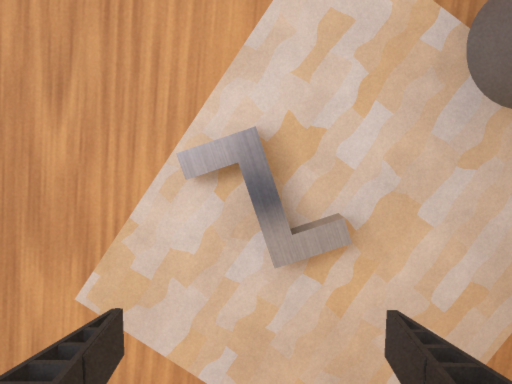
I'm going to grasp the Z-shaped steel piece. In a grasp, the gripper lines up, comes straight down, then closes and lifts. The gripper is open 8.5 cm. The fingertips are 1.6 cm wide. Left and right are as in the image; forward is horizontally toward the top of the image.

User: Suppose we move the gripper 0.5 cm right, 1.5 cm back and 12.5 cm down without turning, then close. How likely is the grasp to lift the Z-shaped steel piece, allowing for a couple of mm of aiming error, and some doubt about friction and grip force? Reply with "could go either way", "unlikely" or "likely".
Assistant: unlikely
